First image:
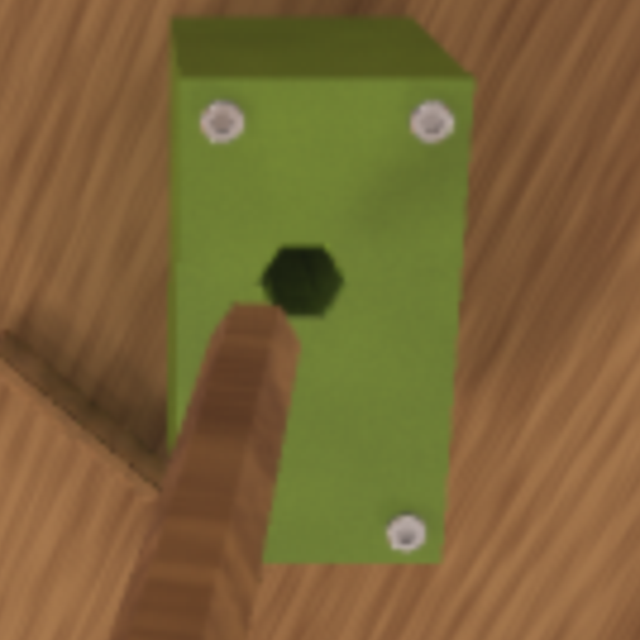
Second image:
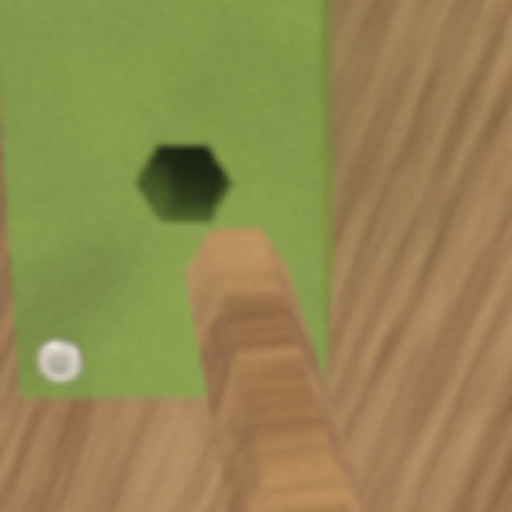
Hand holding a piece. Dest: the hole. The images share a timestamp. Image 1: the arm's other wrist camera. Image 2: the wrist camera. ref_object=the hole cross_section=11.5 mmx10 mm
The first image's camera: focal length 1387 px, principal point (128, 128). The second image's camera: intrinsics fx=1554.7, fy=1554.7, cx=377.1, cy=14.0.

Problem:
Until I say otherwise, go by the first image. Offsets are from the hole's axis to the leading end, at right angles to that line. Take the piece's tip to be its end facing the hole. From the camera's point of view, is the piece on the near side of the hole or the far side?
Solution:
The near side.
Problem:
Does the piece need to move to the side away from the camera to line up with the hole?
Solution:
Yes
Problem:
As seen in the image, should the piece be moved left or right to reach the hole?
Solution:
Right
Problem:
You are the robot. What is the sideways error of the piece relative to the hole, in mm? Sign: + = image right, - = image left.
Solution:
-7.4 mm
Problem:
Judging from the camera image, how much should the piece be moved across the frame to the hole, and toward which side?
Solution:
7.4 mm toward the right
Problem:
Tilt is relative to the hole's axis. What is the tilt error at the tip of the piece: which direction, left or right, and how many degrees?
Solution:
Right, 10.7°
